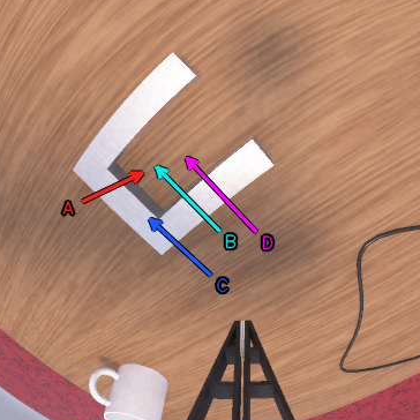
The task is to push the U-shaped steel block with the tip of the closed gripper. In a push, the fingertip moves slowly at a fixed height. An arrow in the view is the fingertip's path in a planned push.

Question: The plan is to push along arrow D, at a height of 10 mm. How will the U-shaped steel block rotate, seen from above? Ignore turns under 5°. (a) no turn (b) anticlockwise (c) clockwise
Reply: b
